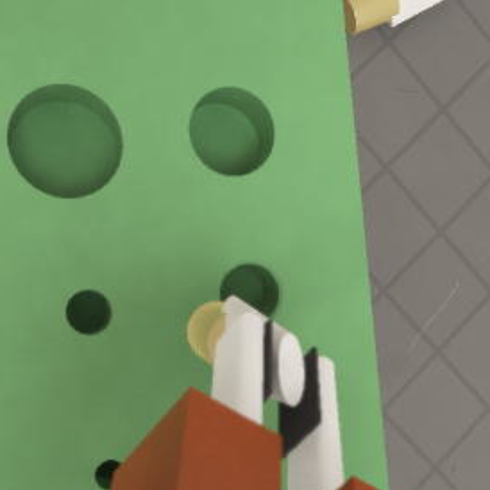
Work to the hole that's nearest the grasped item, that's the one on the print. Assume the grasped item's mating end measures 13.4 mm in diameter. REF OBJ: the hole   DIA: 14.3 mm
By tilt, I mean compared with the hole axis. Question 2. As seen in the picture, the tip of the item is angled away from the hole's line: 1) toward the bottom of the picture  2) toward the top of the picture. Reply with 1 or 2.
2

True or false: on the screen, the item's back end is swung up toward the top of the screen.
False

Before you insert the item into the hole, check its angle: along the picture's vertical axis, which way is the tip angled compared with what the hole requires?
Up

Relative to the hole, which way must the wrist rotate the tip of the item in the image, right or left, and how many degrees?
Right, 4 degrees

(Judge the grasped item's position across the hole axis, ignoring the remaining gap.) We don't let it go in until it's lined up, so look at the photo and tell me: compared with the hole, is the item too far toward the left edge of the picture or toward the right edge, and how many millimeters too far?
Toward the left edge, 9.8 mm

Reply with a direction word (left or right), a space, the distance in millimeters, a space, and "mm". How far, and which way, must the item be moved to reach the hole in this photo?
right 9.8 mm

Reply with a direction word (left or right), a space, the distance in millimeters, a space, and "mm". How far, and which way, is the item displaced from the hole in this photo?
left 9.8 mm

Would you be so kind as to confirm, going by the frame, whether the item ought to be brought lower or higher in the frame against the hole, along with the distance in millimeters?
Higher, 8.3 mm

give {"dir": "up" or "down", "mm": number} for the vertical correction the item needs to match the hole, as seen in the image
{"dir": "up", "mm": 8.3}
